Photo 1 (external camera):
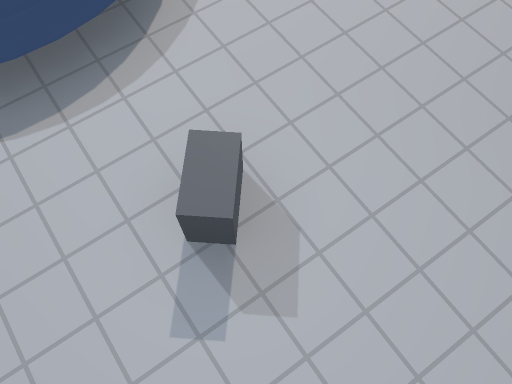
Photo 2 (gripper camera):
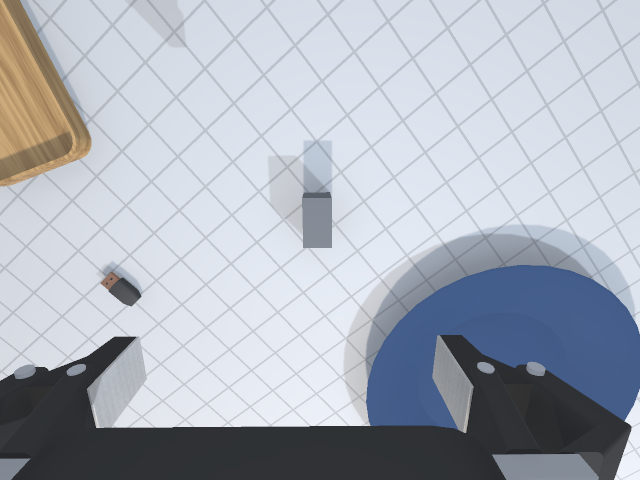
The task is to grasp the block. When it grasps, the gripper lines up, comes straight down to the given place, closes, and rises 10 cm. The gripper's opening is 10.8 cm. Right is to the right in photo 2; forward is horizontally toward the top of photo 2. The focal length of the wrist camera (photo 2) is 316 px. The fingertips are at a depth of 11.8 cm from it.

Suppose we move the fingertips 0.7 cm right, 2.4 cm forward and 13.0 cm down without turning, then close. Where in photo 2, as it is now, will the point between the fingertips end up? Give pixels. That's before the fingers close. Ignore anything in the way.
(312, 219)

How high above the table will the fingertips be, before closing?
2.5 cm

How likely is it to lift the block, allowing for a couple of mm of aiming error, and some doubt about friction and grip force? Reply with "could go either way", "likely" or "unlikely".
likely
